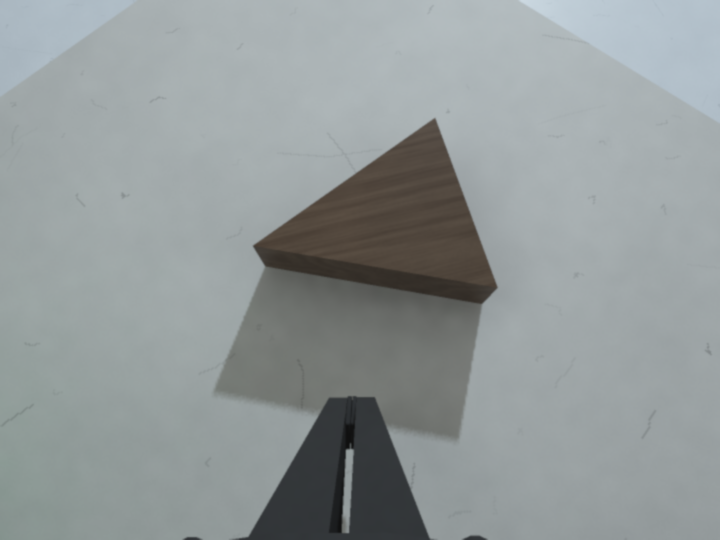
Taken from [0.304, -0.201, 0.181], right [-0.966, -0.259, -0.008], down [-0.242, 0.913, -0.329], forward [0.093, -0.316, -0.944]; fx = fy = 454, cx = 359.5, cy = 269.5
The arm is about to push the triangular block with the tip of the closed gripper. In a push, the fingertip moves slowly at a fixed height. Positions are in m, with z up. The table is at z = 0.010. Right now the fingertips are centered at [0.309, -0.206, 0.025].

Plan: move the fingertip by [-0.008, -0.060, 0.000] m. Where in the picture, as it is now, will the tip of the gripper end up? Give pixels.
[414, 249]

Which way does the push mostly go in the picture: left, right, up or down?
up

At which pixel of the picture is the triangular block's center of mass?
[393, 225]

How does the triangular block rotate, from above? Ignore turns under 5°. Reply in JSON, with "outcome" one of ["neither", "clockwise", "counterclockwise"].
{"outcome": "counterclockwise"}
